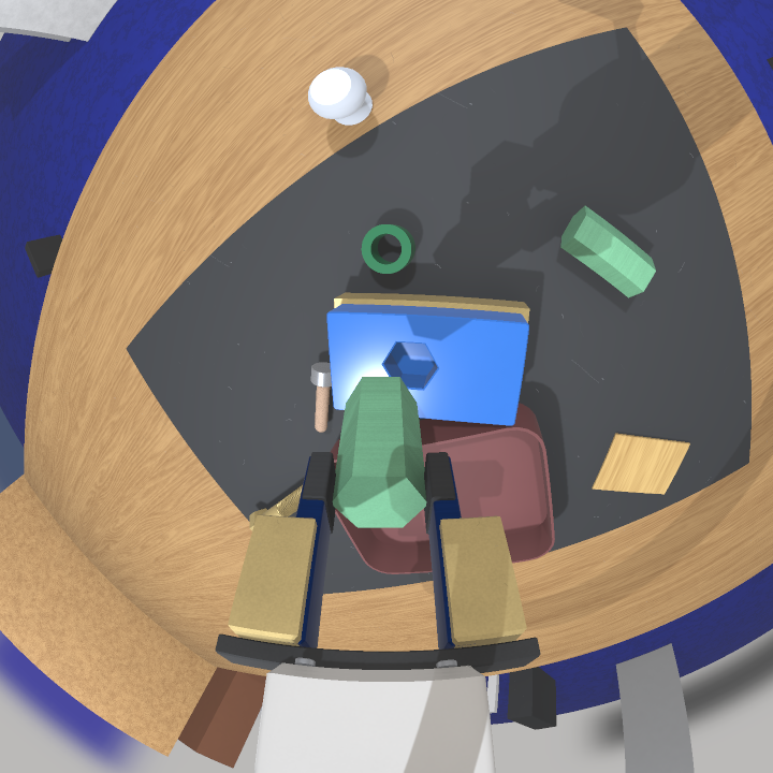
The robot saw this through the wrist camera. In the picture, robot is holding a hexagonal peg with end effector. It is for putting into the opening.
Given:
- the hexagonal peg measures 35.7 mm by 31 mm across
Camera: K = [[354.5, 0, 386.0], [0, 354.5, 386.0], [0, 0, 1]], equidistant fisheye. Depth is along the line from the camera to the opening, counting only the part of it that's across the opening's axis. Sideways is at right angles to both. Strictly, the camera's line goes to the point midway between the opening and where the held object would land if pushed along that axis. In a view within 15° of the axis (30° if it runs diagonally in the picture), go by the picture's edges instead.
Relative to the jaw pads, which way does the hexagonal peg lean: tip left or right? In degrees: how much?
0°
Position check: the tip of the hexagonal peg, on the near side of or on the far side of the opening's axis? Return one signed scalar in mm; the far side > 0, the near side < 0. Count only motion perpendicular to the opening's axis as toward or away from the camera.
-1
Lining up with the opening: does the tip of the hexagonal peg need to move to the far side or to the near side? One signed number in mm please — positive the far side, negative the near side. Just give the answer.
1
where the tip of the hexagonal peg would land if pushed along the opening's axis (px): (402, 361)
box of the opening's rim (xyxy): [384, 342, 436, 388]
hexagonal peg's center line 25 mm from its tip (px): (380, 435)
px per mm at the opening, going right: 1.5
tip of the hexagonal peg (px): (381, 402)
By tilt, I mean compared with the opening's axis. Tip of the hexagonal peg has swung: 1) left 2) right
1
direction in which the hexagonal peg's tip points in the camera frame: [0.00, -0.55, 0.84]
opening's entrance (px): (410, 366)
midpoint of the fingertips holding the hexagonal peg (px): (379, 472)
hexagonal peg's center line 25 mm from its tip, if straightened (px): (368, 428)
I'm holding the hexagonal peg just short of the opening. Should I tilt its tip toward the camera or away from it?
Away from the camera.
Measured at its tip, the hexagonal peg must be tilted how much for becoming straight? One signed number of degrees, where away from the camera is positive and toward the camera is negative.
+3°
